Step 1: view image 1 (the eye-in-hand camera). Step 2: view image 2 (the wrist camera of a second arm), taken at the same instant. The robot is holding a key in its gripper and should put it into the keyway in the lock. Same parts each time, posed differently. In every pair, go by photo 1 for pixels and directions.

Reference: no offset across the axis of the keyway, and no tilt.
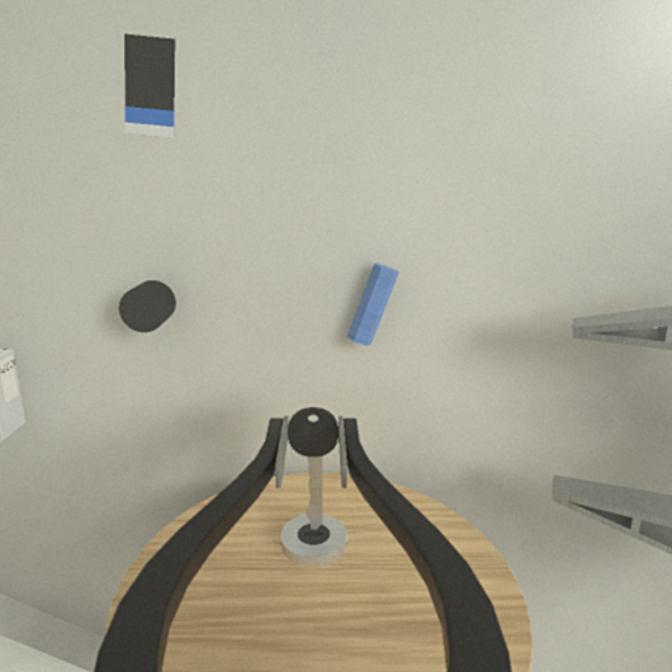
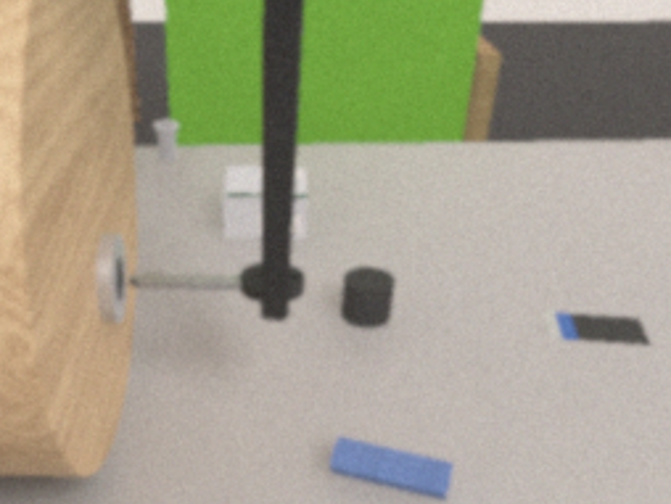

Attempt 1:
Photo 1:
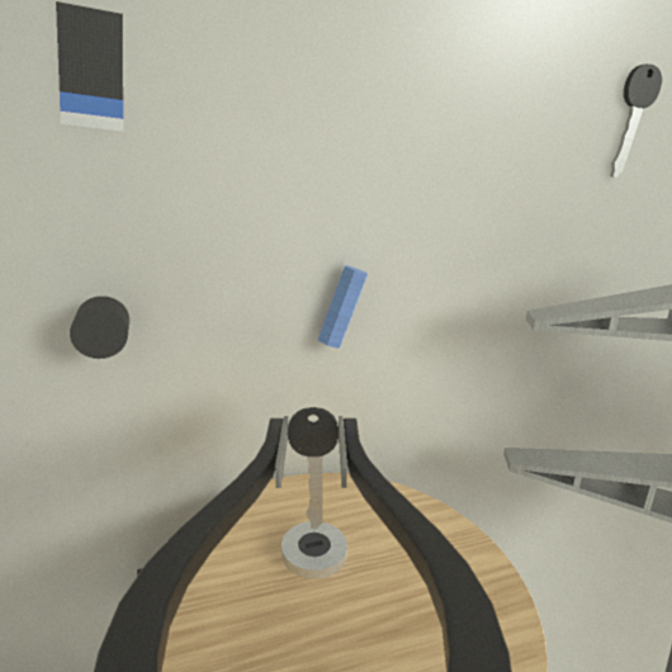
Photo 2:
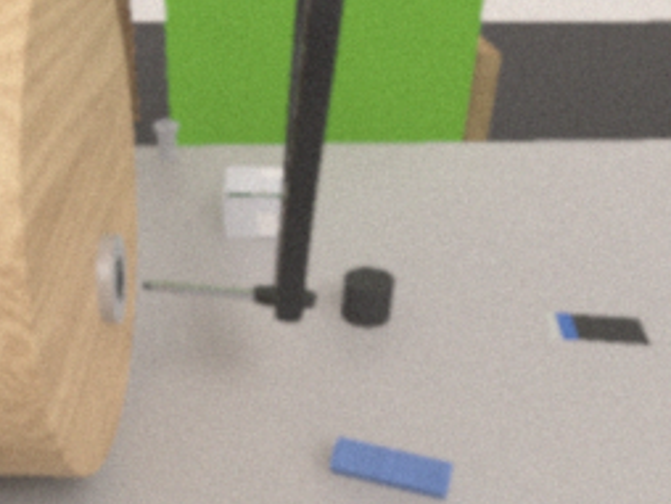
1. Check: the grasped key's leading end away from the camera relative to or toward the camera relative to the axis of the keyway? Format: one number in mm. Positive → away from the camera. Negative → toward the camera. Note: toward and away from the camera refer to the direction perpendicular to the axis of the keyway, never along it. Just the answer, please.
2

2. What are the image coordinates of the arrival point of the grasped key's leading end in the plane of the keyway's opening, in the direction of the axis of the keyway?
(313, 541)

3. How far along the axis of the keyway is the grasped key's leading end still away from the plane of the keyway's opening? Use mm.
6 mm

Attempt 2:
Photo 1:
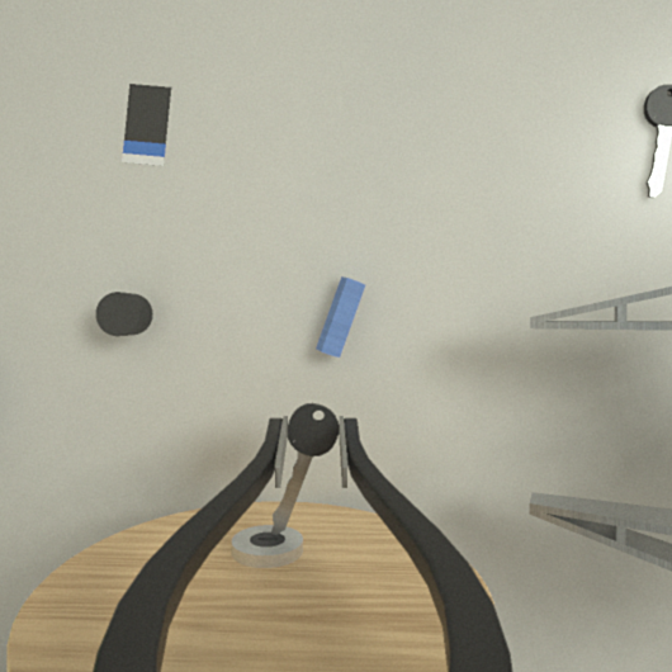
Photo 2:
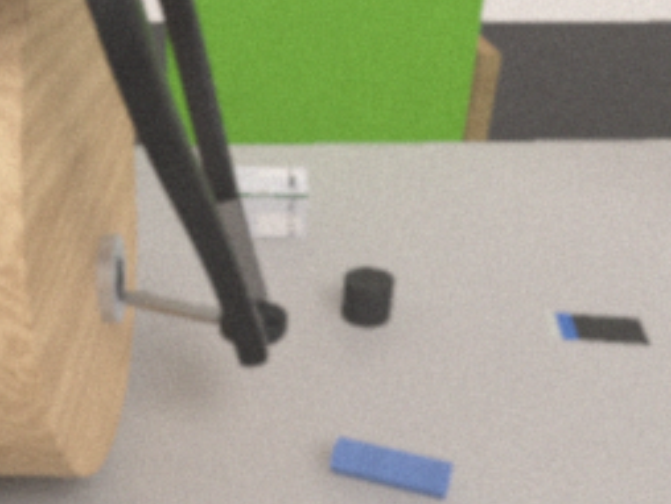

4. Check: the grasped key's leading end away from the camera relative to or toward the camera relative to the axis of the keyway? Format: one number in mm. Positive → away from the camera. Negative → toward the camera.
4

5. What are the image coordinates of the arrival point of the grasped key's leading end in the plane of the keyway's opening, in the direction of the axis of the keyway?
(273, 534)

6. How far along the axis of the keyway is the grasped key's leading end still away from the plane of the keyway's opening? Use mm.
1 mm
